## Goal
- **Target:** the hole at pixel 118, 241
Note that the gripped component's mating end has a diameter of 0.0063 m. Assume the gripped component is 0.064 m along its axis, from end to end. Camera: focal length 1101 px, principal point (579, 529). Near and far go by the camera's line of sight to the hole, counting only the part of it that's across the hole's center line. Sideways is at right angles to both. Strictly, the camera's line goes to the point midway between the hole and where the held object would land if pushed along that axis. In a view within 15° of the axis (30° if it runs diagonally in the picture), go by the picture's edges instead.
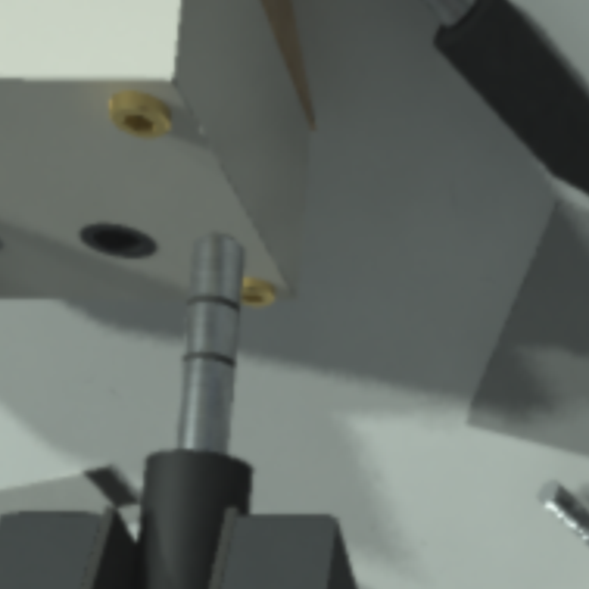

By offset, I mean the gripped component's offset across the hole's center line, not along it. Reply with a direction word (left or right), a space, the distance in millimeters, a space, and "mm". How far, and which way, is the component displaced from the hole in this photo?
right 12.6 mm
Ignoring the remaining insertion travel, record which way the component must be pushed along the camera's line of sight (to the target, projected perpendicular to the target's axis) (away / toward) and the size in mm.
Away, 18.7 mm
